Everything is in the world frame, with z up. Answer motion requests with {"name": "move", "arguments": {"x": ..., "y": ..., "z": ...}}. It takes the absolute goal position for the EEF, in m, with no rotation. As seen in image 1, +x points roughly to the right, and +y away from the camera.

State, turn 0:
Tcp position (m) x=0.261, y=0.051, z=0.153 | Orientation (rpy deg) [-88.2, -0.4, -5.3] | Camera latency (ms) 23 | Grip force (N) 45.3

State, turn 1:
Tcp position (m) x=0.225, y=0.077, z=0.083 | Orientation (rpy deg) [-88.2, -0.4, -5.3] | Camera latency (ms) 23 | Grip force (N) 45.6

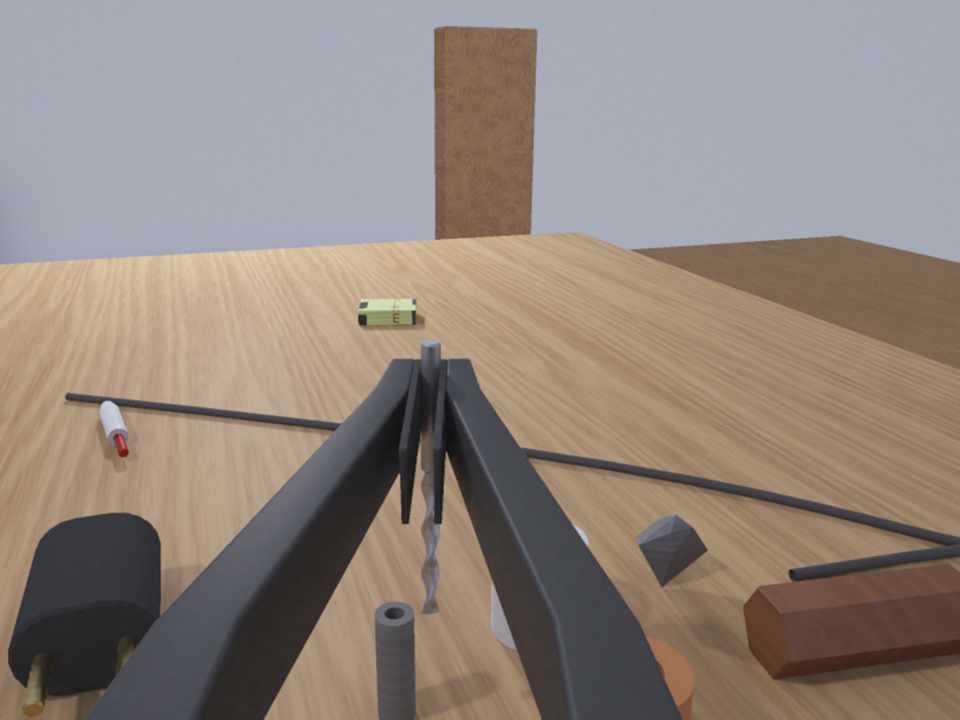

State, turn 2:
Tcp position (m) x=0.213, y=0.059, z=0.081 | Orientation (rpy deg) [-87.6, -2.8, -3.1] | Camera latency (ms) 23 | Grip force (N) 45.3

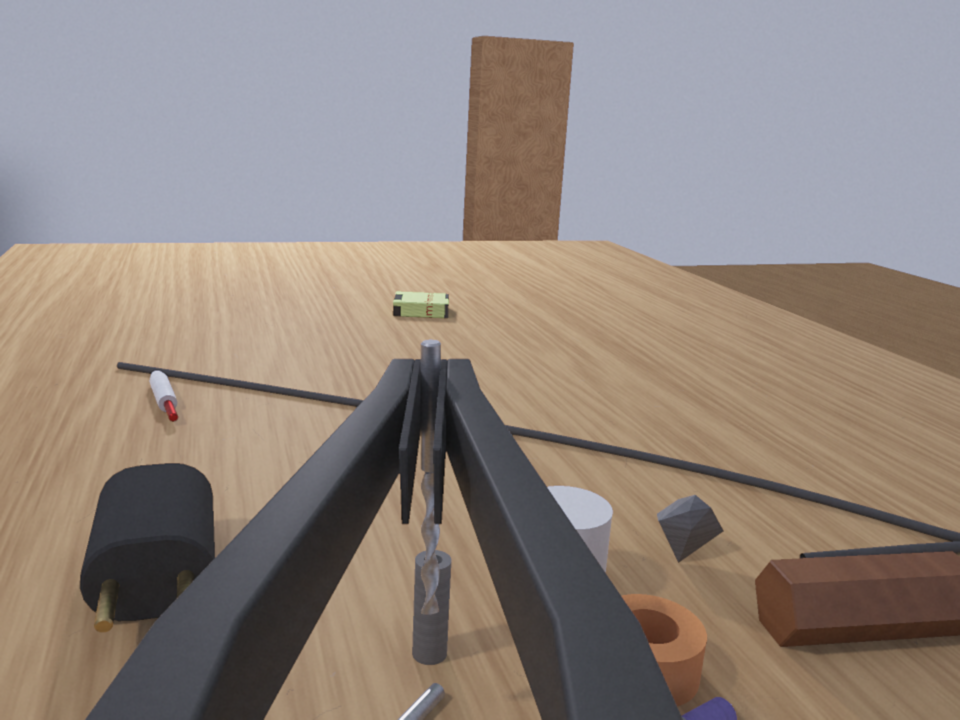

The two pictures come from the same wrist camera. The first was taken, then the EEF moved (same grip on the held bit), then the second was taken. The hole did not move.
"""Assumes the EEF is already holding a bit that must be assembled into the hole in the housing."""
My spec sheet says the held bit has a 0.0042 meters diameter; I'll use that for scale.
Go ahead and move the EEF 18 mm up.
{"name": "move", "arguments": {"x": 0.213, "y": 0.059, "z": 0.099}}

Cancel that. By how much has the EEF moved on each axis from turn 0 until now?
x=-0.048, y=0.008, z=-0.072
